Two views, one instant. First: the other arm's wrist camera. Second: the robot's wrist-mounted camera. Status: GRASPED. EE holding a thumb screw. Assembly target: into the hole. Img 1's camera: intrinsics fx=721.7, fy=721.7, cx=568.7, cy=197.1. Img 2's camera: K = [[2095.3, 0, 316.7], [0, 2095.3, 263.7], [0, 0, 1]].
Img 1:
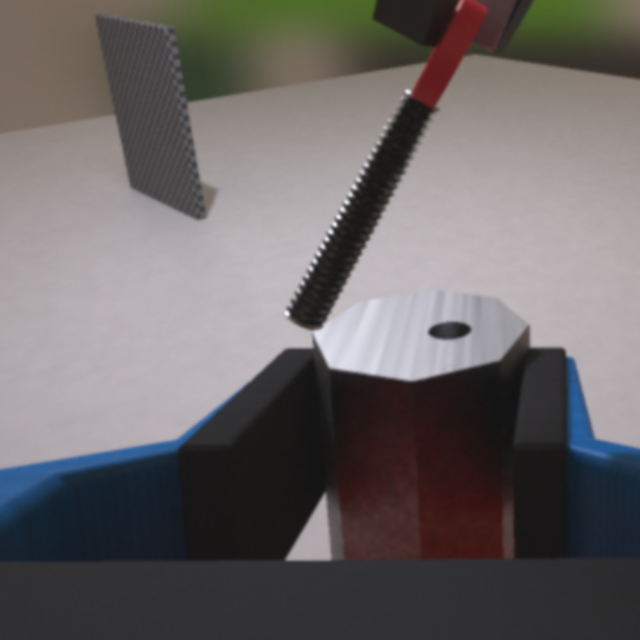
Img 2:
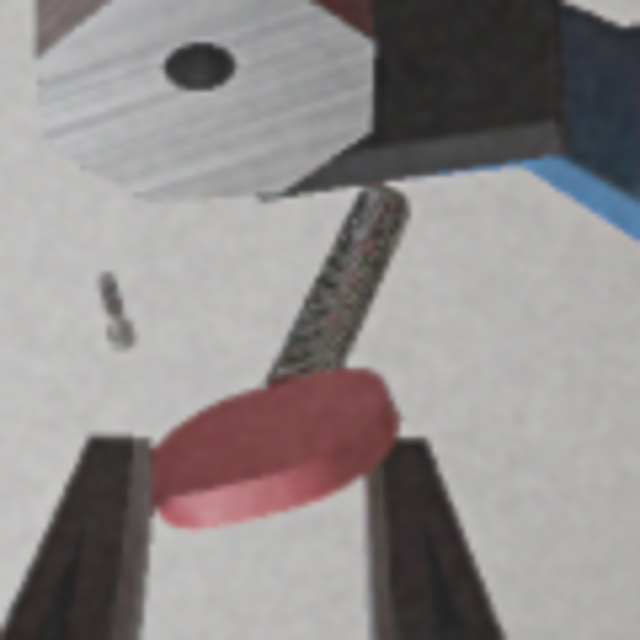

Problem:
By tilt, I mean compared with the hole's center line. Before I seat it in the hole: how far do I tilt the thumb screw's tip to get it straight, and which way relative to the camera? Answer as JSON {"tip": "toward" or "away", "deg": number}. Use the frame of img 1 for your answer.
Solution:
{"tip": "away", "deg": 3.7}
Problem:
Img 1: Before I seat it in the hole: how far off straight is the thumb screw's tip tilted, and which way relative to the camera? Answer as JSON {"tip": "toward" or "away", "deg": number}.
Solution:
{"tip": "toward", "deg": 3.7}
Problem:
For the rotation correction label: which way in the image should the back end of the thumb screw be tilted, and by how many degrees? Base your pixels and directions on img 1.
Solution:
Left, 30.3°
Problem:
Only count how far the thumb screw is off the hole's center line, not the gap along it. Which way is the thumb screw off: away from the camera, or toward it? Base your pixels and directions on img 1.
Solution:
toward
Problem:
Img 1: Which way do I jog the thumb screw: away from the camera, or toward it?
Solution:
away
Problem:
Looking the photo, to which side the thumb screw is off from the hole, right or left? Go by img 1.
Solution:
Left
